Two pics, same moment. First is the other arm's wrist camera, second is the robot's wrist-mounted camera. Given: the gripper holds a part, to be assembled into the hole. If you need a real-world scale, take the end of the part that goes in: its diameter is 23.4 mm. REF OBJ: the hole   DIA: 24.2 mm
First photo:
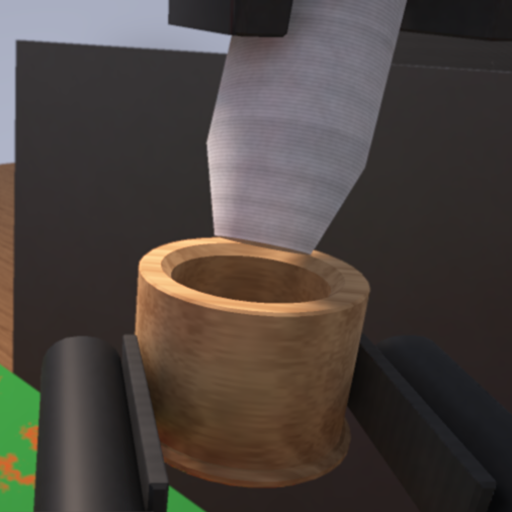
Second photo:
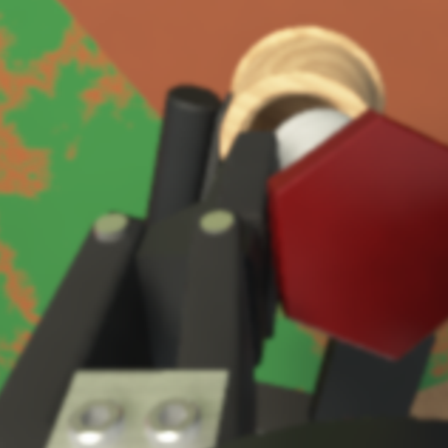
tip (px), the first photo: x=261, y=245
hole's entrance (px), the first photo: x=249, y=269
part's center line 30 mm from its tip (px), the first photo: x=307, y=51
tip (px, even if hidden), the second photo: x=307, y=153
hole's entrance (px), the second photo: x=299, y=149
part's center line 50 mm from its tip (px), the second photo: x=369, y=220
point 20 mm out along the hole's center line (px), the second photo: x=292, y=194
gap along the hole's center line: 3.6 mm
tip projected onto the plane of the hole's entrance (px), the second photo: x=308, y=146
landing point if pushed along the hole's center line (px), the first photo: x=258, y=266
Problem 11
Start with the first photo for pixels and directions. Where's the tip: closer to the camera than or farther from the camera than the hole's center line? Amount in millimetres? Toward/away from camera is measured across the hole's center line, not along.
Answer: farther, 1.6 mm
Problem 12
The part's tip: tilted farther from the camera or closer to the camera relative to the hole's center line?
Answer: closer
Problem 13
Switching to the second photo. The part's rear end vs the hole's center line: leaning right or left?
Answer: right
